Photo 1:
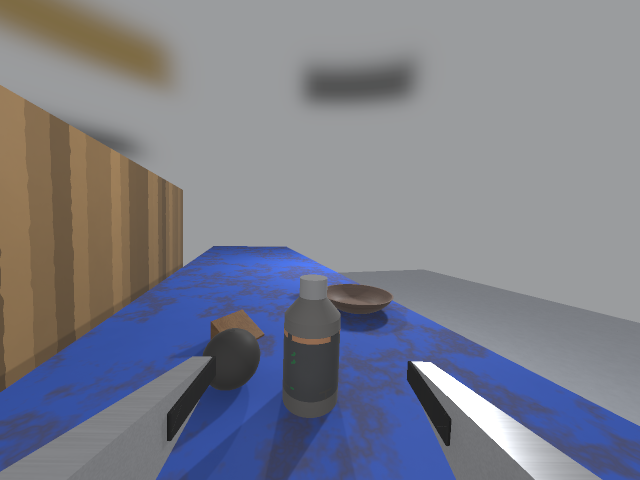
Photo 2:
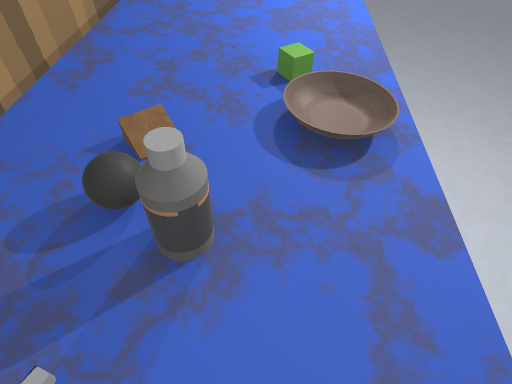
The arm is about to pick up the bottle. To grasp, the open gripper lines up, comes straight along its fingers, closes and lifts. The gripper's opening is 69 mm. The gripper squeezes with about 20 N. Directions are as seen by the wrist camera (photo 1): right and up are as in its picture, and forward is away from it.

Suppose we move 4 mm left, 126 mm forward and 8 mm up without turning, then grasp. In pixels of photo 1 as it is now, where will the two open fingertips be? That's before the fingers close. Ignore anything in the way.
[275, 280] and [350, 282]

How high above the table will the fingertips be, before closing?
125 mm

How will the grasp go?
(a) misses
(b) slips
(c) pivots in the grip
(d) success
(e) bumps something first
a
